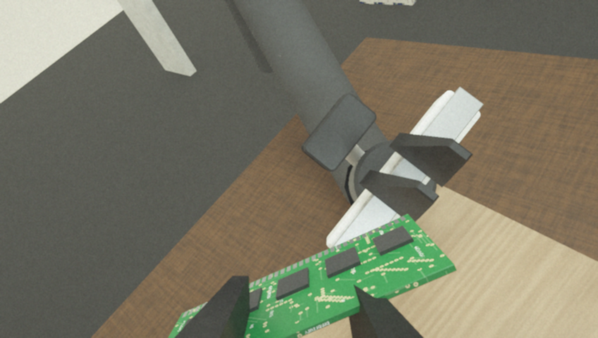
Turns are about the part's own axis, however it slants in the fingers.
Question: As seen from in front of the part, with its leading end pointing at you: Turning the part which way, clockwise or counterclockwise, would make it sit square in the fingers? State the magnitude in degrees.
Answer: counterclockwise, 25°
